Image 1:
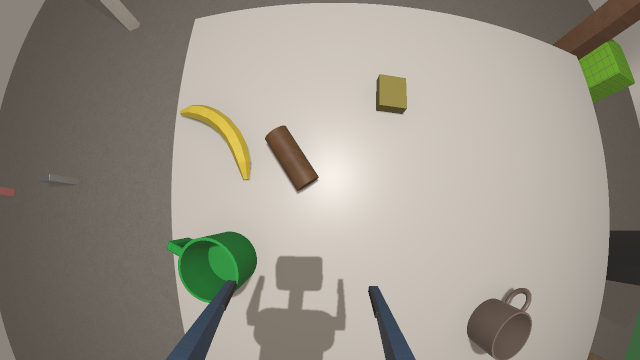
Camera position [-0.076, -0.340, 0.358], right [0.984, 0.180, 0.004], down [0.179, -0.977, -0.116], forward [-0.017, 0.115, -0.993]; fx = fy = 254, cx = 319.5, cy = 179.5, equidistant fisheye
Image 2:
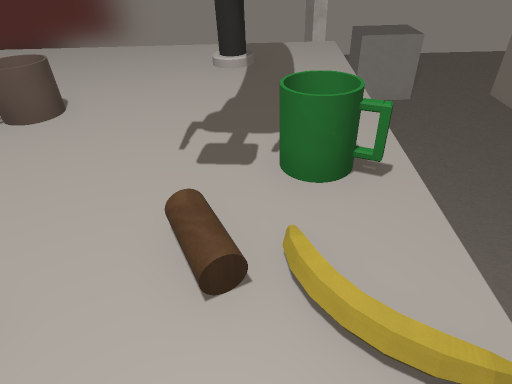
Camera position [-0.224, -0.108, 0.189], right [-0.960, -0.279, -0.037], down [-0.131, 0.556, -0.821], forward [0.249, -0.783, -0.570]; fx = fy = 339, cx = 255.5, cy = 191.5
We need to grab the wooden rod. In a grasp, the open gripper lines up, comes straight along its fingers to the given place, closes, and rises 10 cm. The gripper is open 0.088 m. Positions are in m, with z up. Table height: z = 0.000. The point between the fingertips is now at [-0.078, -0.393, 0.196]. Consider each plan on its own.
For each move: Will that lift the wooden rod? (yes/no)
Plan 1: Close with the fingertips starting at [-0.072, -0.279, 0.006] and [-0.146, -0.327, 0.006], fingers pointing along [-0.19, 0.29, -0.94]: yes
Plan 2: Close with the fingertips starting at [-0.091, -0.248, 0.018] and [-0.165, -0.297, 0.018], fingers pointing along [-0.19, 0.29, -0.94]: yes
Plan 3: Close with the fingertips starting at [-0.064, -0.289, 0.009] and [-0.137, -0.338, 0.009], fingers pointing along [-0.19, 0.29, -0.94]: no
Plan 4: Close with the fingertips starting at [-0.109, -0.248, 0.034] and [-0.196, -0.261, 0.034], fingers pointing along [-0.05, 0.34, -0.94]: no
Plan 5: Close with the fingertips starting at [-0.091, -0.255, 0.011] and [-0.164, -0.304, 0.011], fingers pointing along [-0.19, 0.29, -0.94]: yes
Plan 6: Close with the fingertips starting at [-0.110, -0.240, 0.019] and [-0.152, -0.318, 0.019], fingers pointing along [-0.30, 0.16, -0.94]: yes
